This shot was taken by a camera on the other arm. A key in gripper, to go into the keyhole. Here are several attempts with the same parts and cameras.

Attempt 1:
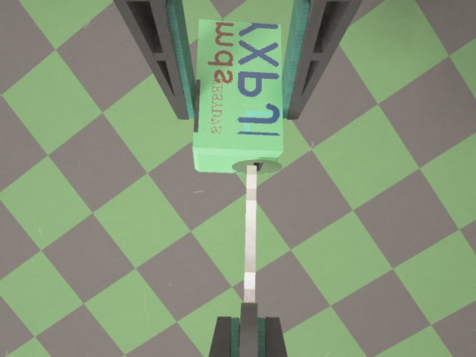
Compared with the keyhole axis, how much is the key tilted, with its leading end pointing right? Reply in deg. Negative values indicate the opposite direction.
+0.6
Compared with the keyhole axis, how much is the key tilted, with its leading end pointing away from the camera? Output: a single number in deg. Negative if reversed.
+5.1
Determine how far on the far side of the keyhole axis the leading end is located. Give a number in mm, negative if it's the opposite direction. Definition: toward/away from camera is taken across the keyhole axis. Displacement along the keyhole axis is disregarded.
-10.2
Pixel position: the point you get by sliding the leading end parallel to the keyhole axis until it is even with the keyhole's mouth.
[251, 155]

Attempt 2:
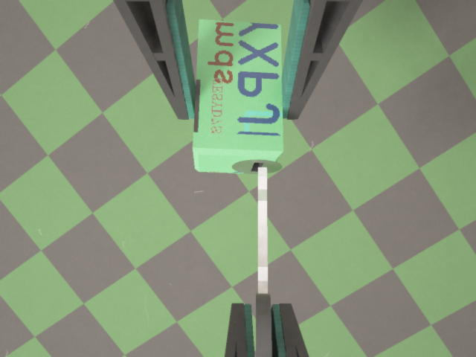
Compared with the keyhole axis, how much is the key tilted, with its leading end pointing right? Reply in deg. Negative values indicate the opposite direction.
0.0
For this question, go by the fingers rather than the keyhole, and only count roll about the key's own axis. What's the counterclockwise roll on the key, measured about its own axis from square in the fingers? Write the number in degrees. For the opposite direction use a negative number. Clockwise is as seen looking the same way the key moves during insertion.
+7.7
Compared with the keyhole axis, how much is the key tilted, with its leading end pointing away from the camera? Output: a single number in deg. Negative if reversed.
0.0
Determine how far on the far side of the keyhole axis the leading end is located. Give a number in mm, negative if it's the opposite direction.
-2.3
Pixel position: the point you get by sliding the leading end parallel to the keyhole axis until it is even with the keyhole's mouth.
[262, 164]
